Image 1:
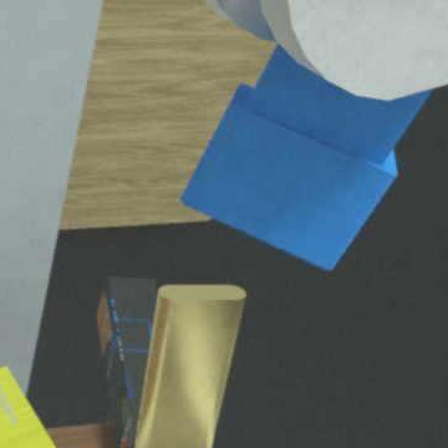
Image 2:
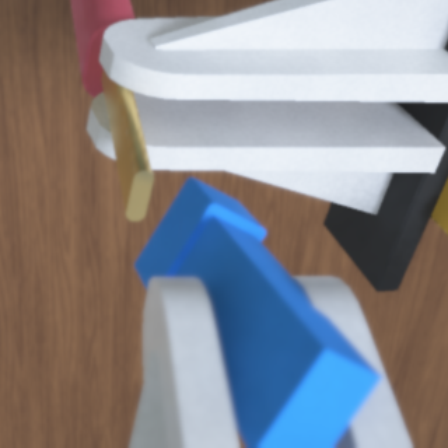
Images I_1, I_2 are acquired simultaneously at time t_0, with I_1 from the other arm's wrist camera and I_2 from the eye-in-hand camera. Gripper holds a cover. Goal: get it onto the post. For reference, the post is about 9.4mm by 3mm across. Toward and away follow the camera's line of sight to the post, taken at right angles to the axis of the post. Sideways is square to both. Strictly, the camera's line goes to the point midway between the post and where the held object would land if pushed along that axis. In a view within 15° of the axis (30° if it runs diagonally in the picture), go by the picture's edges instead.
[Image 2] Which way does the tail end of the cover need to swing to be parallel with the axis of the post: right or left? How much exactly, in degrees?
left, 9 degrees

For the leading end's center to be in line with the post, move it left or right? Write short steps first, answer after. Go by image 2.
Leading end at [185, 233], post at [139, 196]
Gap along the axis ≈ 11.0 mm
Pushed straight on, it lands at [173, 186]
Its miss has a component of 34.9 px right
Scale that way ≈ 6.82 px/mm
Offset = 34.9 / 6.82 = 5.1 mm
Final answer: left

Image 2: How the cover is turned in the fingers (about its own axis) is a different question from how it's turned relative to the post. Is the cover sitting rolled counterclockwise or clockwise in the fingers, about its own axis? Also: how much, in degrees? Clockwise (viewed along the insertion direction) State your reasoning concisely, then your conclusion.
Across its leading end, its midline runs from [157, 278] to [214, 188]
Square in the fingers, that would run from [183, 283] to [188, 182]
So it's rolled about 30° clockwise
Final answer: clockwise, 30 degrees

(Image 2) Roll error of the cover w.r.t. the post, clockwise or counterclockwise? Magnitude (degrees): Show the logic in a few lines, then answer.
Across its leading end, its midline runs from [157, 278] to [214, 188]
Matched to the post, that would run from [178, 283] to [193, 182]
So it's rolled about 24° clockwise
Final answer: clockwise, 24 degrees

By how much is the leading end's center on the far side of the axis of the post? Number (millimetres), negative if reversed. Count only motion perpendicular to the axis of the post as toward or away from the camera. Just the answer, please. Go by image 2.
-0.5

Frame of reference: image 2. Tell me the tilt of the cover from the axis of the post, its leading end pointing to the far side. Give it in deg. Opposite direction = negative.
14

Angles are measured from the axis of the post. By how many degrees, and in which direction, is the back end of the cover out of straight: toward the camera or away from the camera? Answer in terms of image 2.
14°, toward the camera
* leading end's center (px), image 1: [257, 221]
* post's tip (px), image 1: [202, 292]
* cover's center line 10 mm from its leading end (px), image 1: [312, 128]
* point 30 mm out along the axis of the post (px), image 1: [257, 4]
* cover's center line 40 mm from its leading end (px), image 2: [306, 403]
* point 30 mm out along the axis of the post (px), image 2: [171, 347]
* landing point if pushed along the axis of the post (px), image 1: [236, 315]
